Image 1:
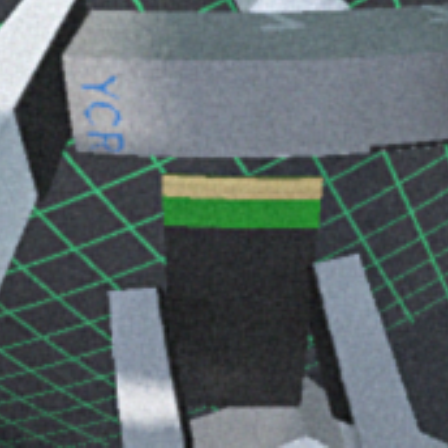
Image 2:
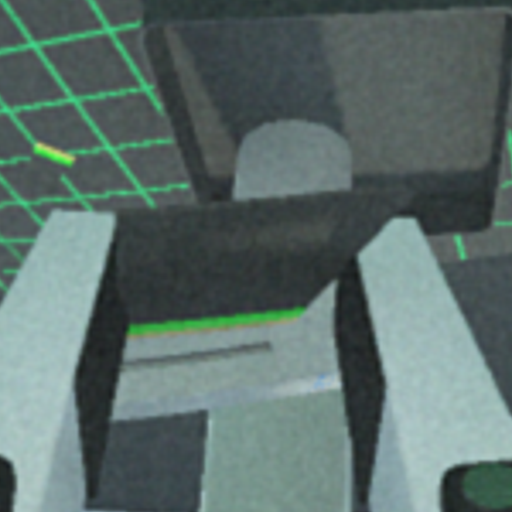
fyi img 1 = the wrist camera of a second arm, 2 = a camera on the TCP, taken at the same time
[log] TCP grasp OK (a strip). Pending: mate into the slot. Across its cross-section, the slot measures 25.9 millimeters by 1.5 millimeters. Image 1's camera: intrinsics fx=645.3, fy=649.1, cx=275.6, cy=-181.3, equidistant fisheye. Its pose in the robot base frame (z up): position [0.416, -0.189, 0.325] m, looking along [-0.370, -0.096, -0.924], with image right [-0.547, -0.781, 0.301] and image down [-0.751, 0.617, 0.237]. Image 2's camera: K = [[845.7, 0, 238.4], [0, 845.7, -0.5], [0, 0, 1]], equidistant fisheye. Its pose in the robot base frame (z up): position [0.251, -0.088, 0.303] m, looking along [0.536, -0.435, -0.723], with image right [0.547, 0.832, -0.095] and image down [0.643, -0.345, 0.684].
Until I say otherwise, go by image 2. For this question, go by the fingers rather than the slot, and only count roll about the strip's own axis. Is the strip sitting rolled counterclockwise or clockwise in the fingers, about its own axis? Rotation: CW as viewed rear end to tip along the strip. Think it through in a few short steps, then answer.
Across its tip, its midline runs from (121, 336) to (292, 319)
Square in the fingers, that would run from (121, 323) to (293, 332)
So it's rolled about 9° counterclockwise
Answer: Counterclockwise

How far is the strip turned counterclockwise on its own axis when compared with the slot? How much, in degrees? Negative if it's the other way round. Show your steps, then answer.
Across its tip, its midline runs from (121, 336) to (292, 319)
Matched to the slot, that would run from (122, 338) to (292, 317)
So it's rolled about 2° clockwise
Answer: -2

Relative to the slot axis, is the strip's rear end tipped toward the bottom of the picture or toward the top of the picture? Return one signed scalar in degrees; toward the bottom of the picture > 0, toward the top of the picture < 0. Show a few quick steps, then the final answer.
Tip at (208, 329)
50 mm back along its center line: (256, 234)
If it were straight, that would be at (222, 191)
The difference has a component of 41.2 px toward the bottom of the picture
At about 10.0 px/mm, that's 41.2 / 10.0 = 4.1 mm
Its rear end leans asin(4.1 / 50) = 5° that way, so its tip points toward the top of the picture
Answer: +5

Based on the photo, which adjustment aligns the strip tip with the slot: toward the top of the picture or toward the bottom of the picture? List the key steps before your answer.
Tip at (208, 329), slot at (188, 357)
Gap along the axis ≈ 9.3 mm
Pushed straight in, it lands at (206, 343)
Its miss has a component of 13.6 px toward the top of the picture
Scale that way ≈ 6.11 px/mm
Offset = 13.6 / 6.11 = 2.2 mm
Answer: Down
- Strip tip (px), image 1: (242, 177)
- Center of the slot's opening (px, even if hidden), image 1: (261, 135)
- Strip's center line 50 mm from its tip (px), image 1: (237, 378)
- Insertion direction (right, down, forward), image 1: [-0.01, -1.00, -0.09]
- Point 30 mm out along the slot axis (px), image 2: (189, 303)
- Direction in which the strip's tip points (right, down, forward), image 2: [-0.12, 0.53, 0.84]
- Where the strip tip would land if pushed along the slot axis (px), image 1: (241, 129)
